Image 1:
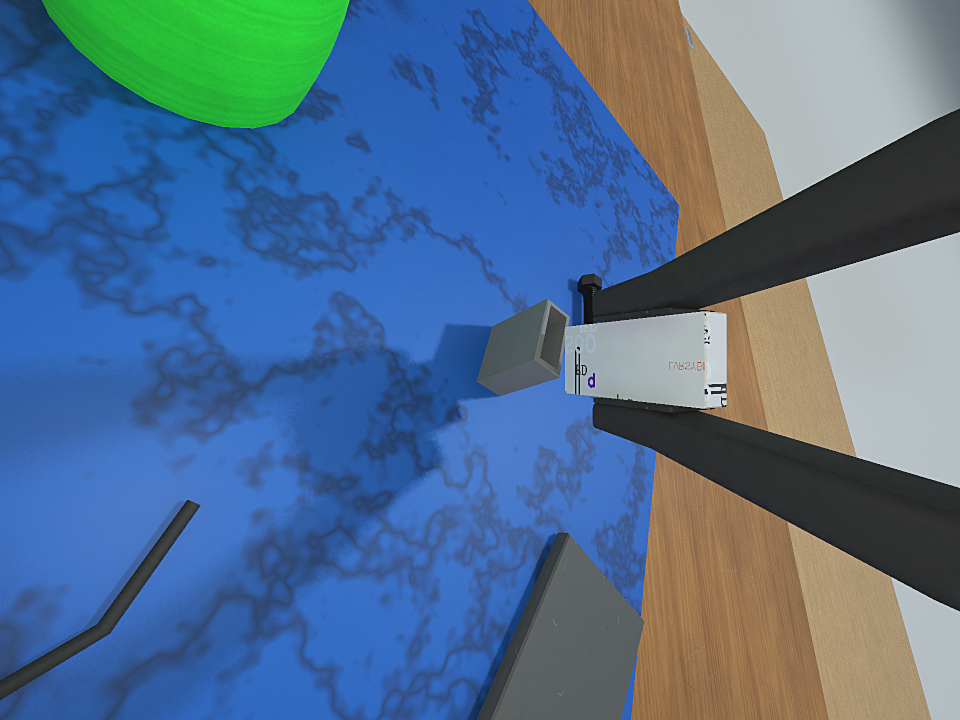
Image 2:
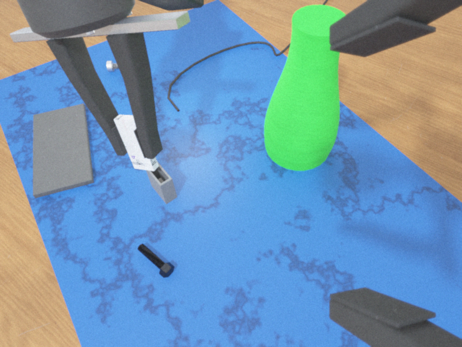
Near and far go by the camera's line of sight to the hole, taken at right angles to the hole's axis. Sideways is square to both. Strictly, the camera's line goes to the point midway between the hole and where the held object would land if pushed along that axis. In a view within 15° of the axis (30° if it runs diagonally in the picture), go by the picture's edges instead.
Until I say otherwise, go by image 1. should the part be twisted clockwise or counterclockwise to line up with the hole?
clockwise
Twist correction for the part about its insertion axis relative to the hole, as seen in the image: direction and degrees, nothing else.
clockwise 29°
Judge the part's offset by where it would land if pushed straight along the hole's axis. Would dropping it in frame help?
No
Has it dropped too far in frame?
Yes
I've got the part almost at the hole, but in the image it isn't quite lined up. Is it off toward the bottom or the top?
bottom
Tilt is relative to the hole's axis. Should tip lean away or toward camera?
toward
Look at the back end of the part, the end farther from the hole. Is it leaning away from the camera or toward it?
Toward it
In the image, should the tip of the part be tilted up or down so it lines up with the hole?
down
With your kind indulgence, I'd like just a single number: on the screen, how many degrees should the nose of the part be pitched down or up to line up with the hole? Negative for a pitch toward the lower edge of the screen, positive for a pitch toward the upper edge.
-11°
